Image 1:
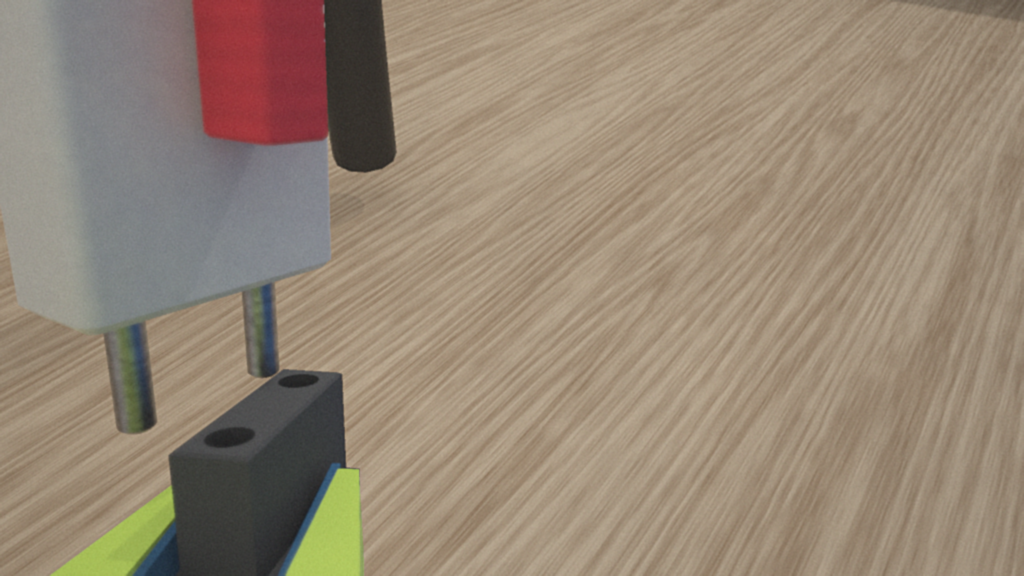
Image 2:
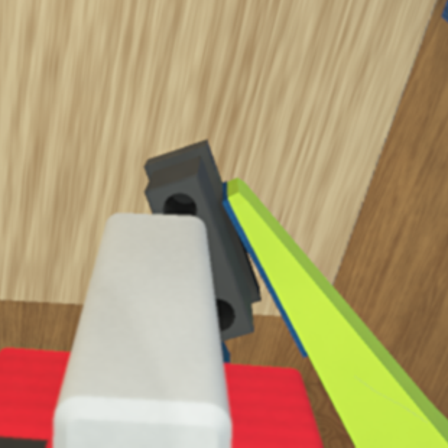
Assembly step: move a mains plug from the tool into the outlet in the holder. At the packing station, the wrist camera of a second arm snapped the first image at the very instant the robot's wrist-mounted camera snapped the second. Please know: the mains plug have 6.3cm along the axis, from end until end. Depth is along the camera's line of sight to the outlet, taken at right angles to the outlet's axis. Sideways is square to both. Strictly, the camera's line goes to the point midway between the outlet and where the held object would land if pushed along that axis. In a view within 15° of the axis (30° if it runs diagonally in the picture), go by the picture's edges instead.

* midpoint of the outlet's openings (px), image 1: (267, 406)
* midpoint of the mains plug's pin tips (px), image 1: (206, 398)
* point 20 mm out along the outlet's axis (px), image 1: (257, 256)
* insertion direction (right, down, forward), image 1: [-0.01, 0.97, 0.23]
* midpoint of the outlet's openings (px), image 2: (199, 262)
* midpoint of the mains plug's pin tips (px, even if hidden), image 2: (153, 282)
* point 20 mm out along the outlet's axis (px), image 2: (193, 310)
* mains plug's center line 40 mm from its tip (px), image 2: (144, 429)
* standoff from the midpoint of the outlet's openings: 0.8 mm
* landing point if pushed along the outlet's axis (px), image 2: (154, 280)
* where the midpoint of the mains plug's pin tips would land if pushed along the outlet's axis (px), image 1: (206, 403)

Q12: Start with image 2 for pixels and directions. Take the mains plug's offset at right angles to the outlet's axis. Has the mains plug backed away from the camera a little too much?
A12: Yes

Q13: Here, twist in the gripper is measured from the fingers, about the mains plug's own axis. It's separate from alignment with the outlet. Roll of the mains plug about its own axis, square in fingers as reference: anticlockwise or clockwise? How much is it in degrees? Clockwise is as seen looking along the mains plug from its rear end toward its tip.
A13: anticlockwise, 1.1°

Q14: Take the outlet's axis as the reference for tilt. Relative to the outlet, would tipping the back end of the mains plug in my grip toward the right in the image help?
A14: No

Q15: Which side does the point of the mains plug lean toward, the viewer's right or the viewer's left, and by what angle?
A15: The viewer's left, 4.9°

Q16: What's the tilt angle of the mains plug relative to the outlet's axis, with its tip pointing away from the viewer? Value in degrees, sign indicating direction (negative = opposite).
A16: -2.6

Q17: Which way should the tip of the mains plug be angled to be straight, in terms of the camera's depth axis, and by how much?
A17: Away from the camera, 2.6°

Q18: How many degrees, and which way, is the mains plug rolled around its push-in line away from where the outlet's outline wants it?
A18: 22.5° clockwise.

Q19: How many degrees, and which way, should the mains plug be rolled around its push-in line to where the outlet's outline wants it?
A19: 22.5° counterclockwise.

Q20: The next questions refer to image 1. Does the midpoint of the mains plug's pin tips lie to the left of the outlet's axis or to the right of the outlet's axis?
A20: left

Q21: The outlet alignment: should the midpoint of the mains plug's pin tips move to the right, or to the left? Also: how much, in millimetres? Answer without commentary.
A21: right, 7.4 mm

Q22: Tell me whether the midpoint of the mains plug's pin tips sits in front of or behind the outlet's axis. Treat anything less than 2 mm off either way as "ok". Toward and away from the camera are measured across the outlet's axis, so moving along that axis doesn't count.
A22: behind

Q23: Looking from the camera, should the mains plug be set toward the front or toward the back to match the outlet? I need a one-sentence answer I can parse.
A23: It should be set toward the front.
